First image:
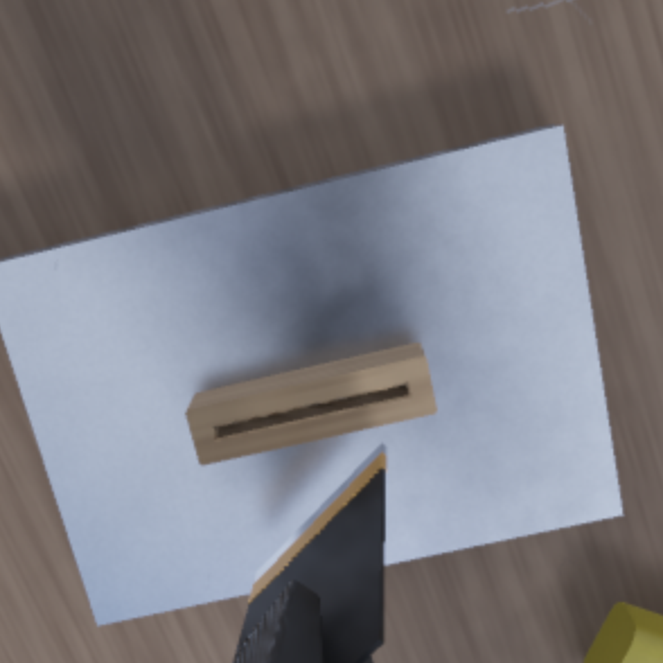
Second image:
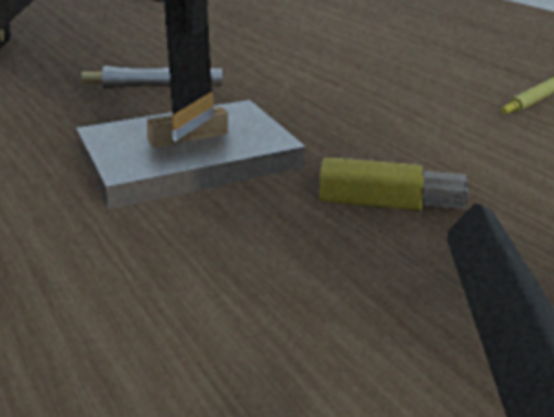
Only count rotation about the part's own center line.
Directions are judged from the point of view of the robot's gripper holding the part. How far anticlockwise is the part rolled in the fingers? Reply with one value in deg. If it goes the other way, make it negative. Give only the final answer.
-6
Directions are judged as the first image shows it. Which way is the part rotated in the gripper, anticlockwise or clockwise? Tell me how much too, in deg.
Clockwise, 6 degrees
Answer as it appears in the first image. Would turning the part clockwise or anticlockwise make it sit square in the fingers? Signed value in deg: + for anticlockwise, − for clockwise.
6
